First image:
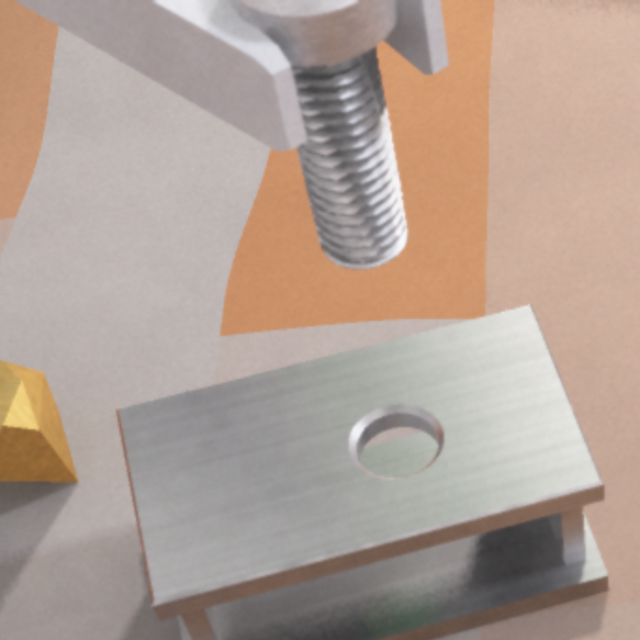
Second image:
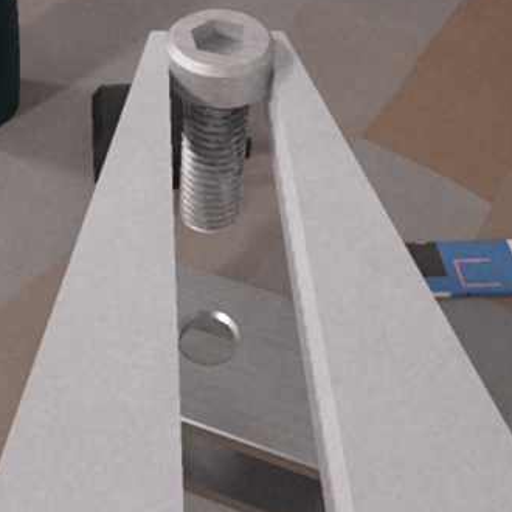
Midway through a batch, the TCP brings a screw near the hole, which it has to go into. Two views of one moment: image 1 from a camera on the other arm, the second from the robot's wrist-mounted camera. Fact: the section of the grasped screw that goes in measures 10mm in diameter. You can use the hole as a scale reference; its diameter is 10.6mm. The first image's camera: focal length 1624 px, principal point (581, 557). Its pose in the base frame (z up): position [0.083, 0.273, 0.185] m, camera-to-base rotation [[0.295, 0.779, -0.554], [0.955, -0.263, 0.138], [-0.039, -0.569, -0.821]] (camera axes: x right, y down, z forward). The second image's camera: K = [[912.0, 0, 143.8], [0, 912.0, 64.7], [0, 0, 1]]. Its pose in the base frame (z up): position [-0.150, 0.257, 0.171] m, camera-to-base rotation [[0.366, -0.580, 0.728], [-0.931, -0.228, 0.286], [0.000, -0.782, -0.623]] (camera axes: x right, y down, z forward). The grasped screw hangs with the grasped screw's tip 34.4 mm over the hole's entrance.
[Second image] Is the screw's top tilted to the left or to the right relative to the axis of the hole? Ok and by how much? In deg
0.0 deg
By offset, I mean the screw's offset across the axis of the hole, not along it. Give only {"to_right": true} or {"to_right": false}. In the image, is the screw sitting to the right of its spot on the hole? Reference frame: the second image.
{"to_right": false}
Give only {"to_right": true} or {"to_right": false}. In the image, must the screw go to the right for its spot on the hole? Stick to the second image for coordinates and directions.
{"to_right": true}
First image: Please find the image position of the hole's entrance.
(396, 441)
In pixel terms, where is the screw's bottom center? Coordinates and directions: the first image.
(364, 240)
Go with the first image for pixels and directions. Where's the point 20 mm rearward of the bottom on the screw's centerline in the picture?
(334, 94)
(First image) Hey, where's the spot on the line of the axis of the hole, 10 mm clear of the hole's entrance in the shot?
(385, 389)
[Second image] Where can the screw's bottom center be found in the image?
(209, 212)
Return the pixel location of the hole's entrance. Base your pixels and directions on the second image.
(207, 337)
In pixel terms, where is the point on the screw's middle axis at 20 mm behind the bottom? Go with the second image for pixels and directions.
(215, 122)
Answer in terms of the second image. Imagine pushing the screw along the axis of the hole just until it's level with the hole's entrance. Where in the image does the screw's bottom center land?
(201, 336)
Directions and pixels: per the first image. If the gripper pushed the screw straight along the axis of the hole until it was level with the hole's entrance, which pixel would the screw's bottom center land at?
(404, 436)
